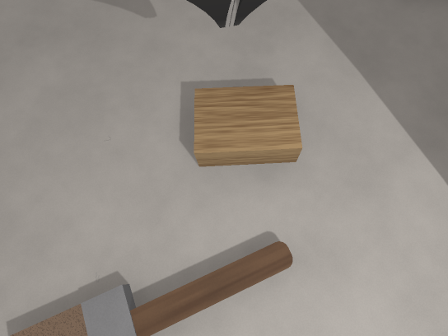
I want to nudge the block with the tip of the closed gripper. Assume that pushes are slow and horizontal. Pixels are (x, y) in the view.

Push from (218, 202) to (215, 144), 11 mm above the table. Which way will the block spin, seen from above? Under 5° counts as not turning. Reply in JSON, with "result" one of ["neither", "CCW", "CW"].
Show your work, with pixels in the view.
In the view, it goes mostly up.
The center of mass is at (246, 125).
The push's line passes left of the center of mass.
Pushing up, left of the center of mass, turns it clockwise.
Answer: {"result": "CW"}
